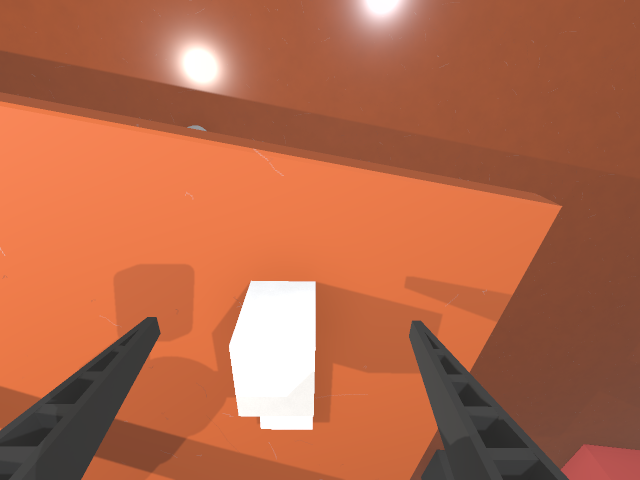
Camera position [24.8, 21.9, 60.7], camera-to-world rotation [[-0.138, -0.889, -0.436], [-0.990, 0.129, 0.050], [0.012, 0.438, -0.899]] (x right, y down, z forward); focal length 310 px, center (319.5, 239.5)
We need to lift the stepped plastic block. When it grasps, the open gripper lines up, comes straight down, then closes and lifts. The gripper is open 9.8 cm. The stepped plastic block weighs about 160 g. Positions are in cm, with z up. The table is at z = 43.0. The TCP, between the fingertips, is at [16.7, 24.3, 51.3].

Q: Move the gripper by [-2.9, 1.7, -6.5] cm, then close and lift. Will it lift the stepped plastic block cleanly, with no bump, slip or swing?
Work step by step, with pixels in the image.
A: Open fingertips: [197, 292] and [355, 294]
Their height above the table: 1.8 cm
Way in: clear.
The fingers overlap it by 4.1 cm from their tips.
Width at the pads: 4.3 cm
Once gripped, the pads press on it head-on.
Weight: about 160 g
Center of mass: [281, 355], 4.3 cm horizontally from the middle of where it's gripped
The pads can hold that.
Answer: Yes.
